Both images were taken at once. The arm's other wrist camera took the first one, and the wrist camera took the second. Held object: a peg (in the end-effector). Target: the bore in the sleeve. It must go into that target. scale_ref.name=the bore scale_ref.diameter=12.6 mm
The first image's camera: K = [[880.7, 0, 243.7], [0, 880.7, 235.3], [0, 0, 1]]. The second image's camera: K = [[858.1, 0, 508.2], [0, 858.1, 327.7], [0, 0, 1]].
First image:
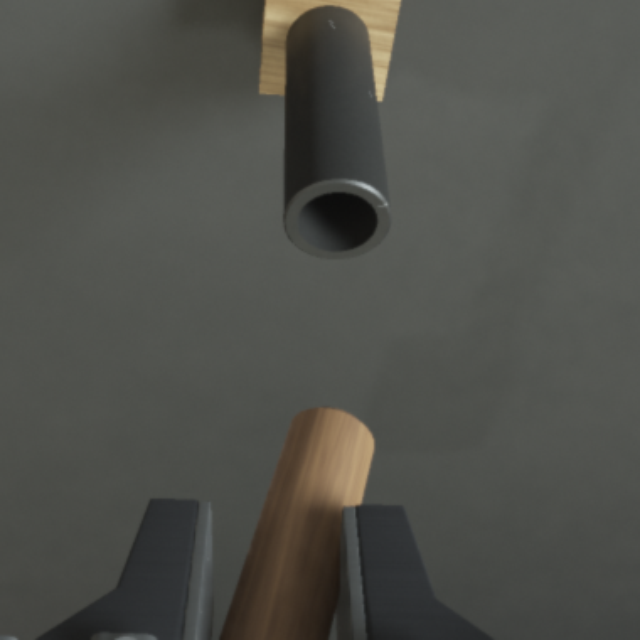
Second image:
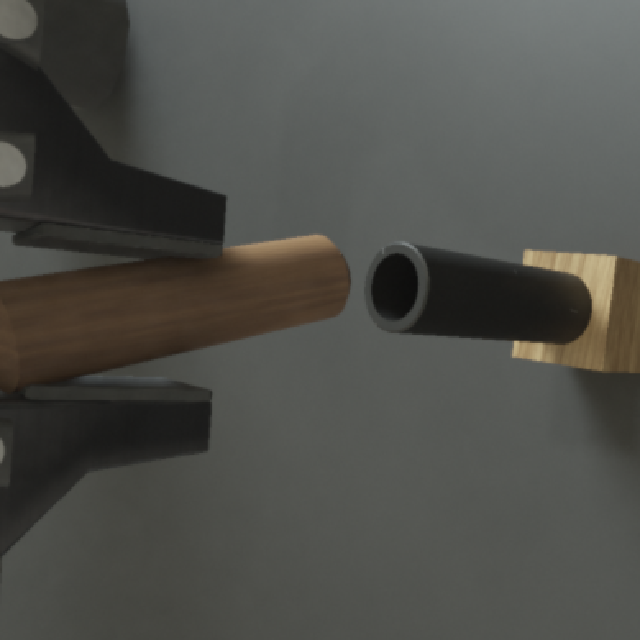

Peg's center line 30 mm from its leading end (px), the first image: (279, 619)

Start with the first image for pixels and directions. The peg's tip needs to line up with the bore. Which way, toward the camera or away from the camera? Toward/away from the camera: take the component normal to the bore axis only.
Toward

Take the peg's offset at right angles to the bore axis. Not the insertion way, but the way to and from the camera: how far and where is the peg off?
15 mm too far from the camera

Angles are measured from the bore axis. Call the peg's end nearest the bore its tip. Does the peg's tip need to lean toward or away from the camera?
It needs to lean toward the camera.

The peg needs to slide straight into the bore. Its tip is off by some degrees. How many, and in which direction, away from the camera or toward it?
4 degrees, away from the camera.
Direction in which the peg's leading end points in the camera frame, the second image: [0.66, -0.20, 0.73]
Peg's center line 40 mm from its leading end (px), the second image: (48, 328)

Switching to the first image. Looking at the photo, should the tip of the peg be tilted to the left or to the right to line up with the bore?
To the left.
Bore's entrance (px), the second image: (394, 287)
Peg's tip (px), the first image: (334, 427)
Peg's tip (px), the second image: (331, 275)
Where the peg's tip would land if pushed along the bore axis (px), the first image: (328, 290)
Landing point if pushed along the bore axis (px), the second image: (456, 291)
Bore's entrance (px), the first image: (337, 222)
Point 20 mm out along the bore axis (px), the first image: (342, 318)
